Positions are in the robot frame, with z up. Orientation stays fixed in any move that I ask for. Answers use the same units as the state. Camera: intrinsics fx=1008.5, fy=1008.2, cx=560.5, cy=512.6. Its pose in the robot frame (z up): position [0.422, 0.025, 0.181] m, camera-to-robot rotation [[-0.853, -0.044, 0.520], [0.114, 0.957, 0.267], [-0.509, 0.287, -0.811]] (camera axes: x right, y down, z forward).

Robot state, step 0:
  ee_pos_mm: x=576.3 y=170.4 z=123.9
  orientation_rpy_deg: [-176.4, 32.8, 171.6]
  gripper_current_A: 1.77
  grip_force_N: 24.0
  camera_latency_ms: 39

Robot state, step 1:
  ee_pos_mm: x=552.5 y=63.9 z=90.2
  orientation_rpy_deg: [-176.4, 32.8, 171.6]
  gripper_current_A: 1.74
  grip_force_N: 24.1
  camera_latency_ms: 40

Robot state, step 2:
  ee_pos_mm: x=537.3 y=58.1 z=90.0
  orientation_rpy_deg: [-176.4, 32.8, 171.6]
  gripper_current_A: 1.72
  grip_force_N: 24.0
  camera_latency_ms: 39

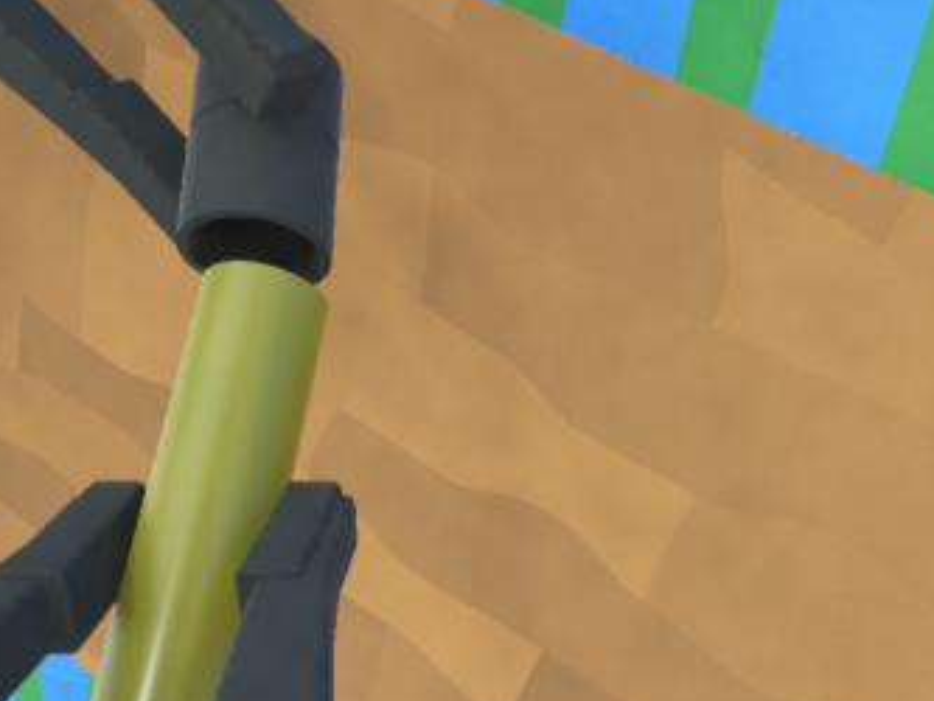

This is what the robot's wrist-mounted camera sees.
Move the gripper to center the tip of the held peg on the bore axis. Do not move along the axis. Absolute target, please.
x=535.9 y=55.7 z=93.3
